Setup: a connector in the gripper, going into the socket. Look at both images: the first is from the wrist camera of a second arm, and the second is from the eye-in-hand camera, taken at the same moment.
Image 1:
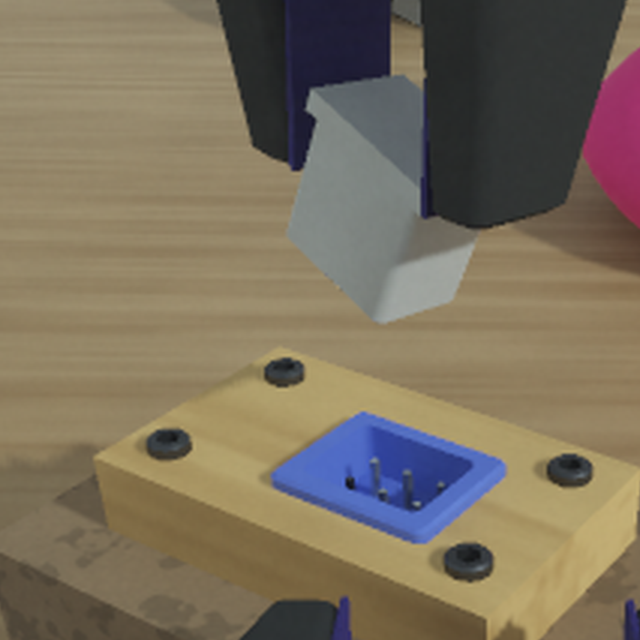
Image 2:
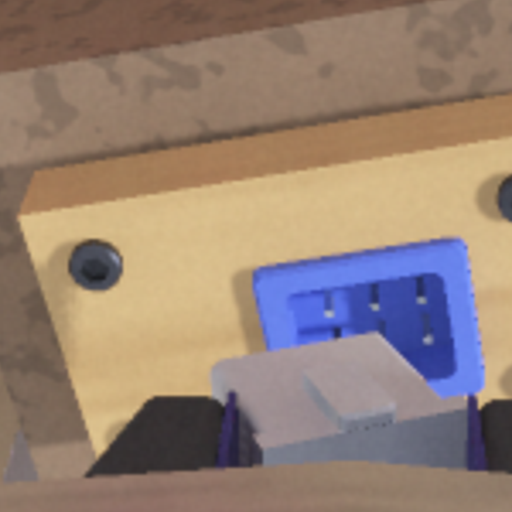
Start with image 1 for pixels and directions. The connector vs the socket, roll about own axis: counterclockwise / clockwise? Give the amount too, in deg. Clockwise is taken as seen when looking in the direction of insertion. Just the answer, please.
clockwise, 10 degrees
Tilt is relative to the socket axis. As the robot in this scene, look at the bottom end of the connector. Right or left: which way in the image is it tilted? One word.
left
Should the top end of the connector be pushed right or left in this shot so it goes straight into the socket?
Left.
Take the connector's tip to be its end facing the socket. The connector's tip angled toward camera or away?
away
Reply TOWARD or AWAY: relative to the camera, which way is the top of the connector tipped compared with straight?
TOWARD
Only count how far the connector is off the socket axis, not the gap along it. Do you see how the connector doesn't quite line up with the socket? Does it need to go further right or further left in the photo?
It needs to go further right.
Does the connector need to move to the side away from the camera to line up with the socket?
No
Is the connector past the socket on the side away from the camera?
Yes
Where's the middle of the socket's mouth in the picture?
x=389, y=466
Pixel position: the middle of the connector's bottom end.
x=370, y=268
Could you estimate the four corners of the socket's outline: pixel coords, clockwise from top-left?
x=298, y=469, x=365, y=423, x=478, y=463, x=415, y=514
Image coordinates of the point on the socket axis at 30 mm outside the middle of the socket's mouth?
x=375, y=169
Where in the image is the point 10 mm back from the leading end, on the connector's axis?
x=399, y=179
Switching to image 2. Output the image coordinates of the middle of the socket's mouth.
x=371, y=337
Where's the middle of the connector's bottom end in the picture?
x=299, y=407
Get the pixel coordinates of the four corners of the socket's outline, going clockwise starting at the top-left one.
x=280, y=295, x=442, y=270, x=459, y=376, x=304, y=399
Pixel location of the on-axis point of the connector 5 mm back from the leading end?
x=321, y=435
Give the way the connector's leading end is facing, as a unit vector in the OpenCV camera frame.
[-0.38, -0.45, 0.81]
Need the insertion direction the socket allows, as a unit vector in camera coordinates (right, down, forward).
[-0.02, -0.57, 0.82]
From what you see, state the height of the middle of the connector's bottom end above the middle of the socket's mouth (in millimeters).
17.8 mm
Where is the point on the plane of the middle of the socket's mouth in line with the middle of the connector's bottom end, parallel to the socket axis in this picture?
x=302, y=295
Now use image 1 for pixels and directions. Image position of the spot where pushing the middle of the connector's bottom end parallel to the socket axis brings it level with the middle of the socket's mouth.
x=378, y=429
